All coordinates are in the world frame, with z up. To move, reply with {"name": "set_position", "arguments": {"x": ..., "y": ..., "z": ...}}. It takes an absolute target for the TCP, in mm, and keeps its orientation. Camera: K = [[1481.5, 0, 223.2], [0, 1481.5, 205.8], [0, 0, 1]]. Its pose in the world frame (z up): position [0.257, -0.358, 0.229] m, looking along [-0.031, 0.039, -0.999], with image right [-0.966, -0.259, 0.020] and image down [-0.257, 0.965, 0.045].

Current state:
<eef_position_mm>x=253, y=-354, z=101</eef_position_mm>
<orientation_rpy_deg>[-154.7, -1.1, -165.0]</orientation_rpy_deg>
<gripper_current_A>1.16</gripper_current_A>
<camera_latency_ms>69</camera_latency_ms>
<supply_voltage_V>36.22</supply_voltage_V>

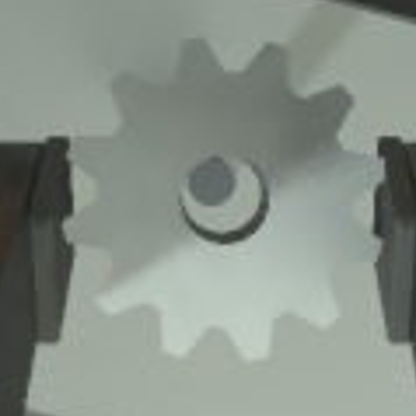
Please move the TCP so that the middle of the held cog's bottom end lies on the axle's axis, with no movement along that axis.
{"name": "set_position", "arguments": {"x": 253, "y": -354, "z": 101}}
